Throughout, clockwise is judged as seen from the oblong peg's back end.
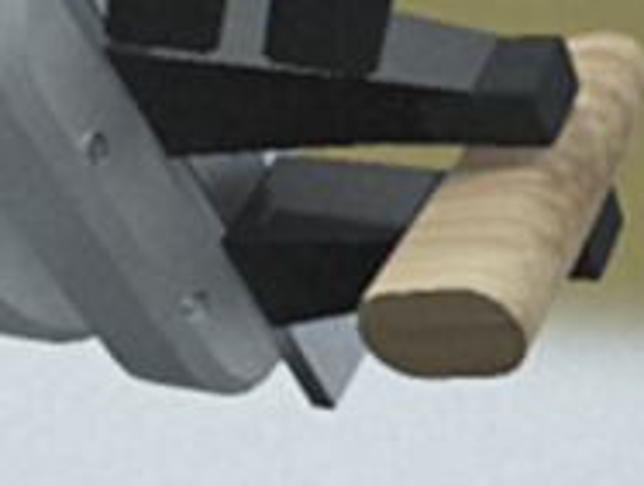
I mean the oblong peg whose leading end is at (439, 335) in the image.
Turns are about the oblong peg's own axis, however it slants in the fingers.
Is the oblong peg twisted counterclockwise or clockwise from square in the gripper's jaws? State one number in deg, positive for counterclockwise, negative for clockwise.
-6
